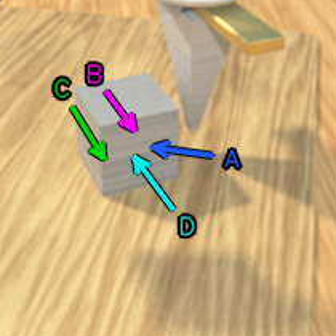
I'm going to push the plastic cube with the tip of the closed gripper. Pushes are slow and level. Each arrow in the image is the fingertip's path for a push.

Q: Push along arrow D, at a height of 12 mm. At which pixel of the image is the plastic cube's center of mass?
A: (126, 132)

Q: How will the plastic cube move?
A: It slides along with almost no turn.
